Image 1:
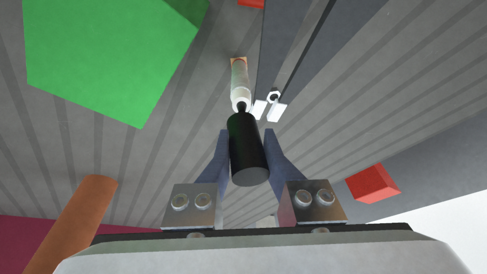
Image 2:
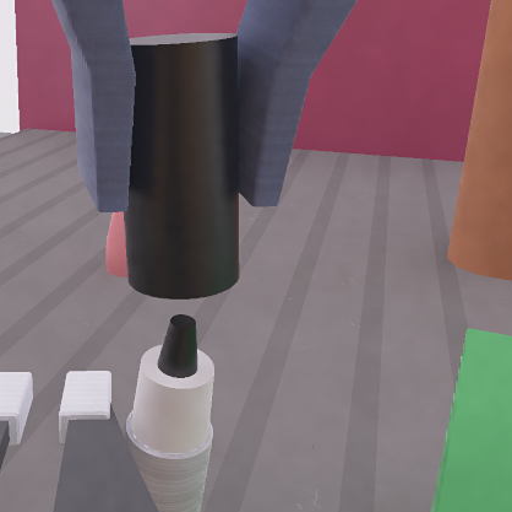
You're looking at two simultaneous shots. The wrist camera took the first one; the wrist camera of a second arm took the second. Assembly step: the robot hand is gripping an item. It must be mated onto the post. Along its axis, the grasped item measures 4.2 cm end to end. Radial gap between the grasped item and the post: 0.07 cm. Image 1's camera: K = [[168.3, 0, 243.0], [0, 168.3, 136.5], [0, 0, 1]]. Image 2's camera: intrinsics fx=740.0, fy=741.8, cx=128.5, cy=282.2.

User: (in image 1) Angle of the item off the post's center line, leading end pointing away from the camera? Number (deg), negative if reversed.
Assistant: -10
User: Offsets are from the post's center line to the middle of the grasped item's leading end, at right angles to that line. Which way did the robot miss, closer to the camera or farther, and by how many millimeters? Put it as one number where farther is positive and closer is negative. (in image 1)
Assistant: +4.5 mm
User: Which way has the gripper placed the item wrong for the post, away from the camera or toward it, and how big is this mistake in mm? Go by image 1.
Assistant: Away from the camera, 4.5 mm.
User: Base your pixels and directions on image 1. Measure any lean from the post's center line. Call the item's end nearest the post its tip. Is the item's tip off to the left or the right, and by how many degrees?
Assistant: The left, 5°
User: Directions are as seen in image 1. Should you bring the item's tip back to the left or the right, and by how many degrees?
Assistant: The right, 5°
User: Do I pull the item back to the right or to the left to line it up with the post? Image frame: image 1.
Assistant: right
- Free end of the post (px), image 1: (242, 112)
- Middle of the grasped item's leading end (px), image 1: (241, 123)
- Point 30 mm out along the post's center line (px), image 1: (243, 138)
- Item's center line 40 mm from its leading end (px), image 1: (250, 173)
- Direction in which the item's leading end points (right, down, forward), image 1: [-0.13, -0.74, 0.66]
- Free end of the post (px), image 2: (183, 321)
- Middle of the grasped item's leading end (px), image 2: (183, 278)
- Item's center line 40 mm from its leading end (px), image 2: (174, 53)
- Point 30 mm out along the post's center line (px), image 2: (202, 168)
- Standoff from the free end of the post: 6.5 mm
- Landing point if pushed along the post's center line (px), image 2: (179, 307)
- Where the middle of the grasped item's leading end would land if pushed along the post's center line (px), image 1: (241, 118)
